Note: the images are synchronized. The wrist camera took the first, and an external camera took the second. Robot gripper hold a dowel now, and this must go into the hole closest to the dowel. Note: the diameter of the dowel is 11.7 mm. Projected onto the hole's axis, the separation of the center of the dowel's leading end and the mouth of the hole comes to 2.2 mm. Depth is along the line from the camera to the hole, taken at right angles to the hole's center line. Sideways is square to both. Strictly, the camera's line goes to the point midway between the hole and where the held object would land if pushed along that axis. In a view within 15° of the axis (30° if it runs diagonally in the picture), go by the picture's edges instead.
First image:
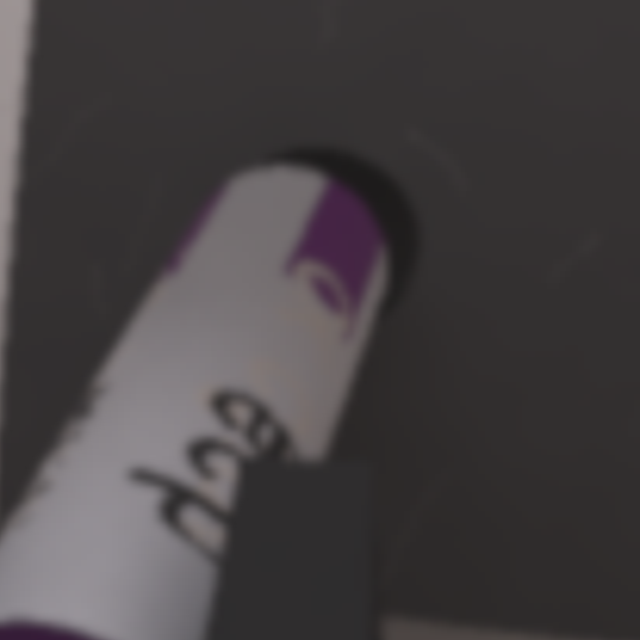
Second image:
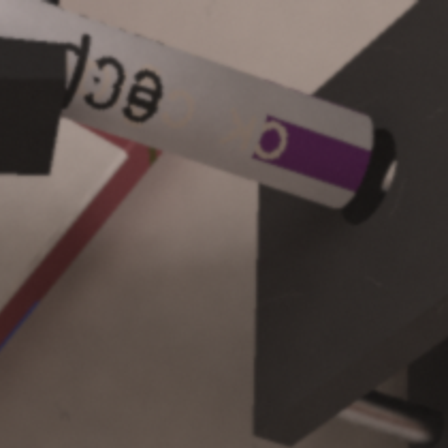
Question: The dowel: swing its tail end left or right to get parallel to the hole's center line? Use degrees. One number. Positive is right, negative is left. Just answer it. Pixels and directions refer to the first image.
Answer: +1

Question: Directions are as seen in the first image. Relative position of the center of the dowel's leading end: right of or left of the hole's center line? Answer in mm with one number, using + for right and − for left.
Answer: -1.4

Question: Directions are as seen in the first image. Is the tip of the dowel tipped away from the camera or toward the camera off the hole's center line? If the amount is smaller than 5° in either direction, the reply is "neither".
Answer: Toward

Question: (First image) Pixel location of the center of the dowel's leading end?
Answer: (288, 257)

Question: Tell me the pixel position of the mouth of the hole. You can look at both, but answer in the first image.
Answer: (321, 242)

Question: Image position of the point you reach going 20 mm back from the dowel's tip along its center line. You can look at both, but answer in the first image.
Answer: (214, 411)

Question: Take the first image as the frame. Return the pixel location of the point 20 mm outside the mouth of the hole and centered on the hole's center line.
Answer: (274, 355)

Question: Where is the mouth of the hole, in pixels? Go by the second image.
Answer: (367, 176)

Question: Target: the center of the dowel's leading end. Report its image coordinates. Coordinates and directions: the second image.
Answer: (350, 161)

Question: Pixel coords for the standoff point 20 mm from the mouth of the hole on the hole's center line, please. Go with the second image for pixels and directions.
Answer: (225, 121)

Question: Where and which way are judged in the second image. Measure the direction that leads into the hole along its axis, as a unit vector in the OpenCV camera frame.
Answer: [0.82, 0.23, 0.52]

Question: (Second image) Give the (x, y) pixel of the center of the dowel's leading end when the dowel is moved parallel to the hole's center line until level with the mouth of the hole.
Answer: (365, 167)

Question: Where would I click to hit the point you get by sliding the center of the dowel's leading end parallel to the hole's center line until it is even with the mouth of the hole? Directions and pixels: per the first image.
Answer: (293, 246)

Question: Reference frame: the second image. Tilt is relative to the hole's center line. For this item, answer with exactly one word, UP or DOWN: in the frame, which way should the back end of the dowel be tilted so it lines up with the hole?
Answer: UP

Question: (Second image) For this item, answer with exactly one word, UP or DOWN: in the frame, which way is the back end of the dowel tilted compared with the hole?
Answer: DOWN

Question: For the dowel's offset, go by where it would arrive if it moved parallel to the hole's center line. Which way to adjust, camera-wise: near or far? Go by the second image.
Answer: Near.

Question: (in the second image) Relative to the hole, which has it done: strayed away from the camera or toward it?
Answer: away
